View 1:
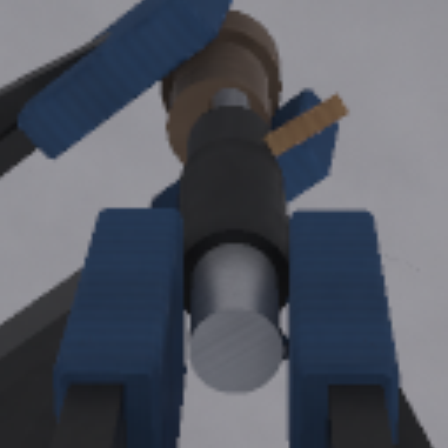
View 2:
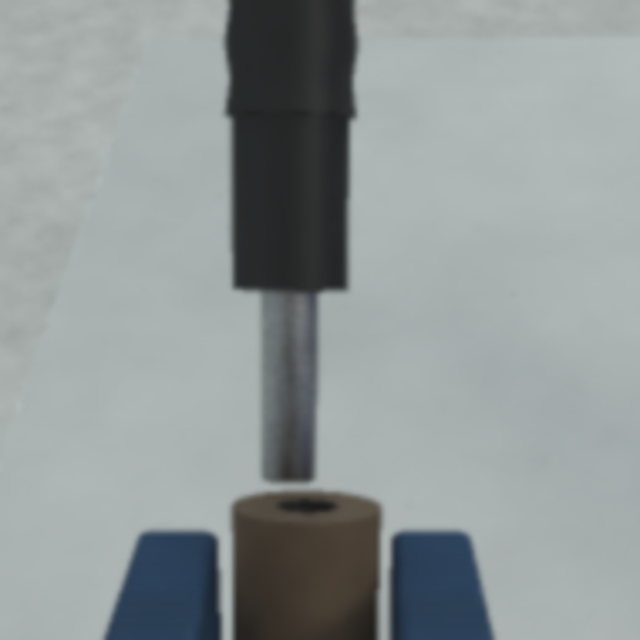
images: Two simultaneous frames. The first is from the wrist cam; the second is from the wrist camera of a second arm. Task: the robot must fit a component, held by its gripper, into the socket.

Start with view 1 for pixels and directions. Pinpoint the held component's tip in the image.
(229, 106)
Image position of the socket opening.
(218, 128)
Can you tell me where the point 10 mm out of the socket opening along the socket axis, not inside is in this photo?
(216, 160)
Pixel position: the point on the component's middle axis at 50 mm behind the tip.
(234, 302)
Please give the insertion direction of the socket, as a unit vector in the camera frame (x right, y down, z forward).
[-0.01, -0.43, 0.90]
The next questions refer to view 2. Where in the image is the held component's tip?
(288, 479)
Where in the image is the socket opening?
(307, 506)
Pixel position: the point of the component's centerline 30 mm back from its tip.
(291, 45)
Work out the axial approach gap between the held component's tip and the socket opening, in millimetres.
1 mm
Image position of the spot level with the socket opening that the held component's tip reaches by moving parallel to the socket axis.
(288, 497)
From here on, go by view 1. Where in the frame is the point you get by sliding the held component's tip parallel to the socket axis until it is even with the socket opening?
(230, 102)
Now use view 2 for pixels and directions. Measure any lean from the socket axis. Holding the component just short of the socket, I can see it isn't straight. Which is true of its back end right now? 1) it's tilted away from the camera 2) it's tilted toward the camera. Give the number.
1
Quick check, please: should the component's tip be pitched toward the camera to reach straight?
No
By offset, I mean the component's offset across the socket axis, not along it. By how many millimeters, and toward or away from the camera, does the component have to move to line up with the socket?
3 mm toward the camera.
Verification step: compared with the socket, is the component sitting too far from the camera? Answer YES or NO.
YES
